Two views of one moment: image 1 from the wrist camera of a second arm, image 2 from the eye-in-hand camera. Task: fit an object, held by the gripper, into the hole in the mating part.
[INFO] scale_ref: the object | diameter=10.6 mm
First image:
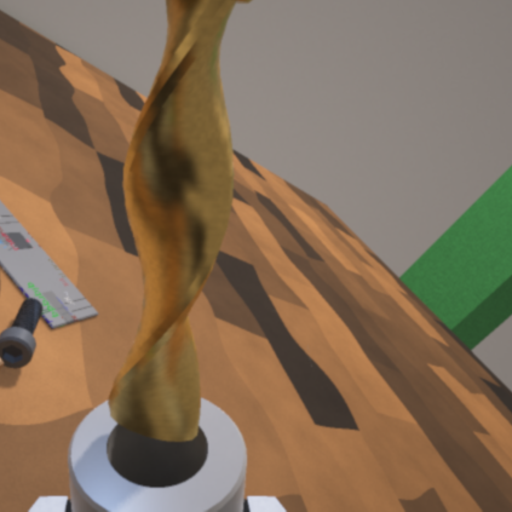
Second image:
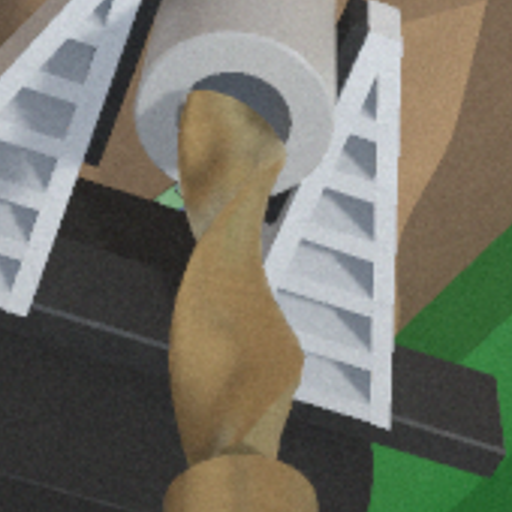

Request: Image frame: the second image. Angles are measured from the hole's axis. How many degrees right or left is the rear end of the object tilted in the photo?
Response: 5° right.

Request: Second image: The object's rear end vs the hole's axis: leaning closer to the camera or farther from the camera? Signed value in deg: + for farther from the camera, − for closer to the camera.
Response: +1

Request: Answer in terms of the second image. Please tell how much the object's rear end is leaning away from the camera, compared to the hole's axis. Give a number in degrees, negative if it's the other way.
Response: +1

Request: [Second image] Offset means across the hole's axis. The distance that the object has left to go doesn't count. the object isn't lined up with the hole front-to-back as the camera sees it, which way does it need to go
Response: back, away from the camera

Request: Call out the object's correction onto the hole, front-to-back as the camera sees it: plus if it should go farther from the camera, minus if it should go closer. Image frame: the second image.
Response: +1 mm
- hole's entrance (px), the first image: [157, 445]
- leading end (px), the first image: [152, 422]
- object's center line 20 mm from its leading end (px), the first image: [169, 267]
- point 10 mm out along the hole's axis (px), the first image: [157, 373]
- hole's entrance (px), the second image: [233, 121]
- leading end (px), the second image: [231, 120]
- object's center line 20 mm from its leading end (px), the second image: [234, 254]
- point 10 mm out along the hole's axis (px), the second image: [226, 180]
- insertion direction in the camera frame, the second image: [0.06, -0.52, 0.85]
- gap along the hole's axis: 2 mm
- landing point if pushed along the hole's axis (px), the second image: [233, 109]
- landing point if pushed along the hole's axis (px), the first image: [152, 436]

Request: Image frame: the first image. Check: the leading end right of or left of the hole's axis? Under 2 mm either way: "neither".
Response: neither

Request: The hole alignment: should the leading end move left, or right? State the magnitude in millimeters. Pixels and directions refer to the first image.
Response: 1 mm right
